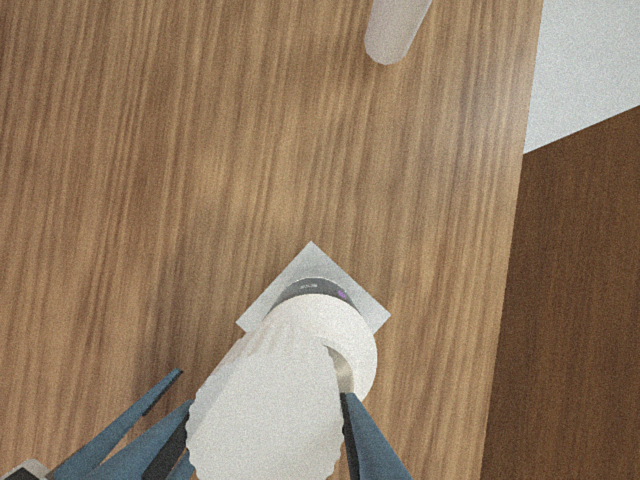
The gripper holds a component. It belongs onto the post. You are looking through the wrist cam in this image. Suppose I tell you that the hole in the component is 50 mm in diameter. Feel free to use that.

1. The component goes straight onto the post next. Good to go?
No. Shift the component 17 mm right and 2 mm farther from the camera. Then guide it straight on.
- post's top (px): x=313, y=384
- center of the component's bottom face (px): x=278, y=379
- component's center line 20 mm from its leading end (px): x=271, y=409
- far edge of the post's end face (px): x=307, y=432
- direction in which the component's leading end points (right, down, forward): [-0.02, 0.01, 1.00]
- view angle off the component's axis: 30.6°
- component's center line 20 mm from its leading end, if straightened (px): x=271, y=409
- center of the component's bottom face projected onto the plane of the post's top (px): x=279, y=377
